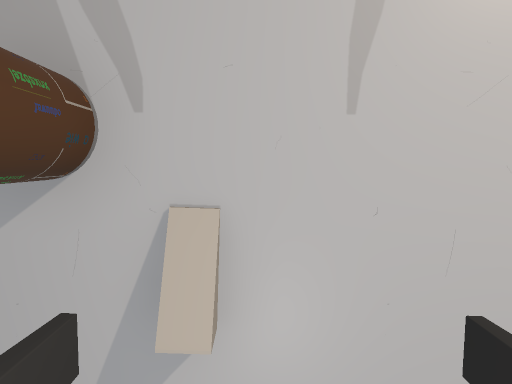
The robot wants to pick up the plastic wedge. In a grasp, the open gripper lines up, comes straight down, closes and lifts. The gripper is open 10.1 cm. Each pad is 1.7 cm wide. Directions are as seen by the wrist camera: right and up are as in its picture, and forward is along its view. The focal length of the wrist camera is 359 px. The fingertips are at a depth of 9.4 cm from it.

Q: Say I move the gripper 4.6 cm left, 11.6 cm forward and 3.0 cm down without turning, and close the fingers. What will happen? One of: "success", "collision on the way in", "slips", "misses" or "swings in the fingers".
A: success
